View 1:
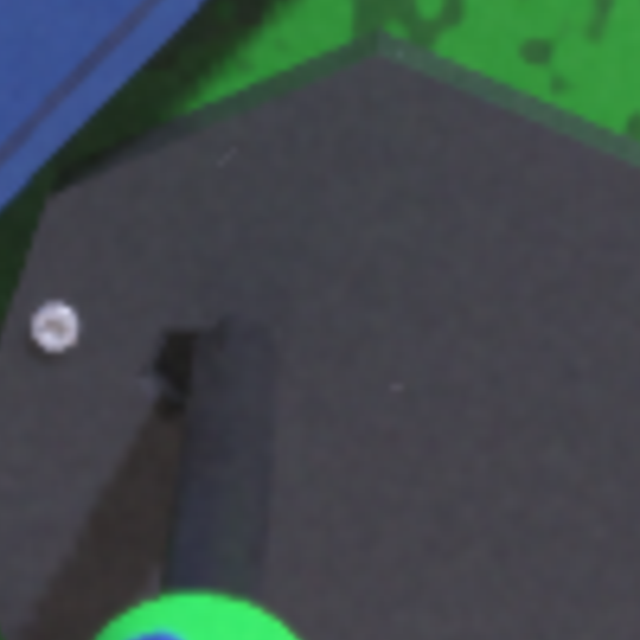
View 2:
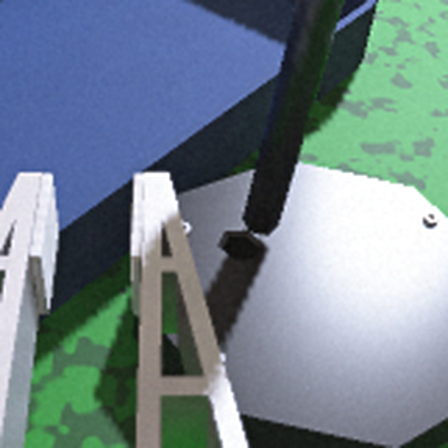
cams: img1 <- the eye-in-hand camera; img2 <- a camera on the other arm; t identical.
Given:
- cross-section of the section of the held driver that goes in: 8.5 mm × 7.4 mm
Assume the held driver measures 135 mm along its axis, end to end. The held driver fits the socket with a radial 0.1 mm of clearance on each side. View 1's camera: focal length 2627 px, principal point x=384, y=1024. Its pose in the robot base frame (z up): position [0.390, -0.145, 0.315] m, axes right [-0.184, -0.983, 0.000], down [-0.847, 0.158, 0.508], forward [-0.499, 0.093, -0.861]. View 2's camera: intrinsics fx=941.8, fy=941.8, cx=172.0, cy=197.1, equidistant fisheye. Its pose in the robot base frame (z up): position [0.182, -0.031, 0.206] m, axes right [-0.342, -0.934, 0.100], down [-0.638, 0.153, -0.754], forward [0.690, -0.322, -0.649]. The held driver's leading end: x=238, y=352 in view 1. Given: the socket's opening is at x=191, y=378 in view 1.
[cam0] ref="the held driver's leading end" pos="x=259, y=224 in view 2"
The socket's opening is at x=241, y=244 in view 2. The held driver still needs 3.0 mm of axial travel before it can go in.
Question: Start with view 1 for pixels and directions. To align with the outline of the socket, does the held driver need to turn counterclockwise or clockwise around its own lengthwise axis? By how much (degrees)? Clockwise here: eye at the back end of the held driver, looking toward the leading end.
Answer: Counterclockwise, 20°
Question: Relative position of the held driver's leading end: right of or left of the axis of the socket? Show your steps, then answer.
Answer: Leading end at x=238, y=352, socket at x=191, y=378
Gap along the axis ≈ 3.0 mm
Pushed straight in, it lands at x=239, y=343
Its miss has a component of 40.7 px right
Scale that way ≈ 10.24 px/mm
Offset = 40.7 / 10.24 = 4.0 mm
So: Right
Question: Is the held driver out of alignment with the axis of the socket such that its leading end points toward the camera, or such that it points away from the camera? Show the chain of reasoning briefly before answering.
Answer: Leading end at x=238, y=352
50 mm back along its center line: x=212, y=587
If it were straight, that would be at x=208, y=530
The difference has a component of 55.7 px away from the camera
At about 11.68 px/mm, that's 55.7 / 11.68 = 4.8 mm
Its back end leans asin(4.8 / 50) = 6° that way, so its leading end points toward the camera
So: Toward
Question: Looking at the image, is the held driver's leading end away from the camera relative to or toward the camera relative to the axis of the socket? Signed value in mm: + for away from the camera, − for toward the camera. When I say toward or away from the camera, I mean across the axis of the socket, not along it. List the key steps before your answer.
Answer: View 1: leading end at x=238, y=352, socket at x=191, y=378
View 2: leading end at x=259, y=224, socket at x=241, y=244
Let g be the gap along the axis, d the offset away from view 1's camera, and s the offset to the right in view 1
s ≈ 4.0 mm
In view 1 it looks -3.4 mm out along the axis: 0.3 g + 0.95 d - 0.02 s = -3.4
In view 2 it looks 5.5 mm out along the axis: 0.74 g - 0.67 d + 0.1 s = 5.5
Solving: g = 2.9 mm, d = -4.4 mm
So: -4.4
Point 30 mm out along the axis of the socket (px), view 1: x=170, y=478
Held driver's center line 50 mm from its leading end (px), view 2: x=306, y=52
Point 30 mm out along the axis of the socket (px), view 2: x=262, y=140
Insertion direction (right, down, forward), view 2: [-0.10, 0.75, 0.65]
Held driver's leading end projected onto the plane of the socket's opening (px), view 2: x=257, y=233
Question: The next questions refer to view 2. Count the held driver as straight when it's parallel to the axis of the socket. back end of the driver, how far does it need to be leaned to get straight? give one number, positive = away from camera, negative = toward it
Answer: +5°
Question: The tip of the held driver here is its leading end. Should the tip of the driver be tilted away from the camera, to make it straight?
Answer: No
